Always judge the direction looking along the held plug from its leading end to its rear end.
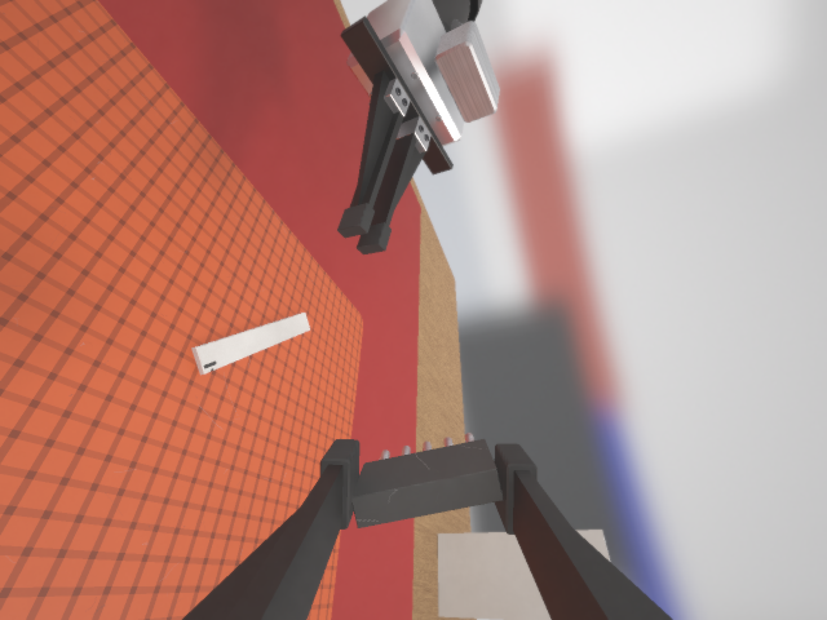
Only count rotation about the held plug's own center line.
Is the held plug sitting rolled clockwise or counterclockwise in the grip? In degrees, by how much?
Clockwise, 14 deg

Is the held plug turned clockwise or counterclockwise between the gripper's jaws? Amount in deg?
Clockwise, 14 deg
